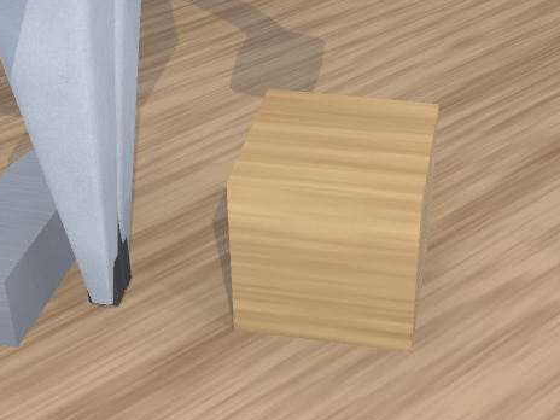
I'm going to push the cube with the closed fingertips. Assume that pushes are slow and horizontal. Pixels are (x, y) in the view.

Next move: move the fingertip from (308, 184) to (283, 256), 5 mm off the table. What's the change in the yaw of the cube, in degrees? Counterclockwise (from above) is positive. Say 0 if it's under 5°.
36
